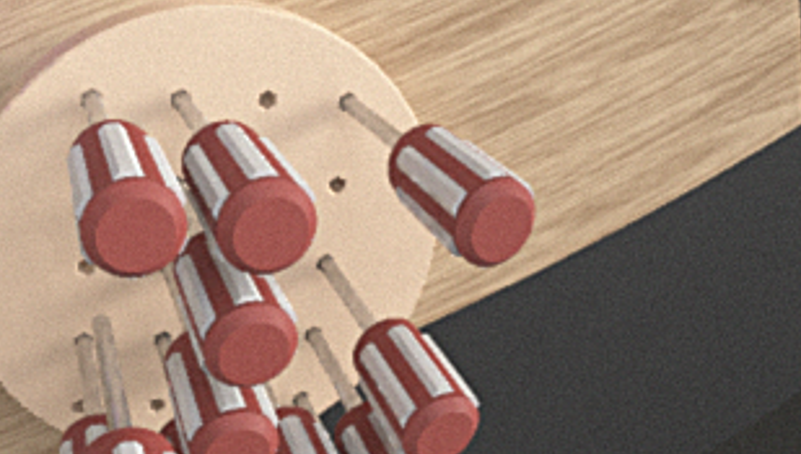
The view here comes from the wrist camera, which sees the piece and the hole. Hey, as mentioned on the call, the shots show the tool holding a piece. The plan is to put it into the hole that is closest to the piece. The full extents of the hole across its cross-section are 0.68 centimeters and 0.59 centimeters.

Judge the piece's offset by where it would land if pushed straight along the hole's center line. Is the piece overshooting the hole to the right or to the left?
right

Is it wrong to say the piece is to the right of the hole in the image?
No

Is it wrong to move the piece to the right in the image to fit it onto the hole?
Yes

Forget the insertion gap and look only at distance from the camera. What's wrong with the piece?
Too close to the camera.
